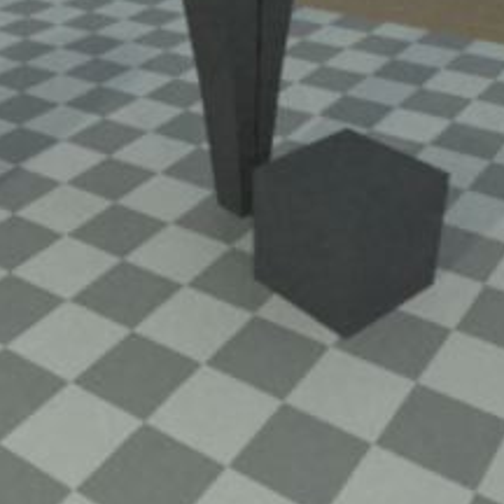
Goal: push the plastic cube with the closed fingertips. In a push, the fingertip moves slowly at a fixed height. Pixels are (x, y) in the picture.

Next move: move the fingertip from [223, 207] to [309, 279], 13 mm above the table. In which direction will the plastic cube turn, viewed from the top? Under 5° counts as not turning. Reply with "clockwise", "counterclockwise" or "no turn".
counterclockwise
